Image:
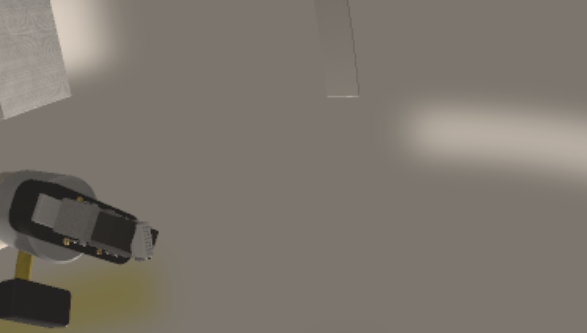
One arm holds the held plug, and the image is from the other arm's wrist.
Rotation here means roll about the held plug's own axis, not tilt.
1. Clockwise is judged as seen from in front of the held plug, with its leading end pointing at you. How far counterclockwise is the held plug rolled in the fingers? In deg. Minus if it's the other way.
28.7
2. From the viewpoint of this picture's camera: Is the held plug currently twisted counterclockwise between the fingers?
Yes
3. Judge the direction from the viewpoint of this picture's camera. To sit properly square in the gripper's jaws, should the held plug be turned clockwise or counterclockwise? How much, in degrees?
28.7° clockwise
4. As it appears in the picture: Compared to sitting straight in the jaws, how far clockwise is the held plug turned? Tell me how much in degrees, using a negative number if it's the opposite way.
-28.7
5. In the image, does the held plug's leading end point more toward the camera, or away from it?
Toward
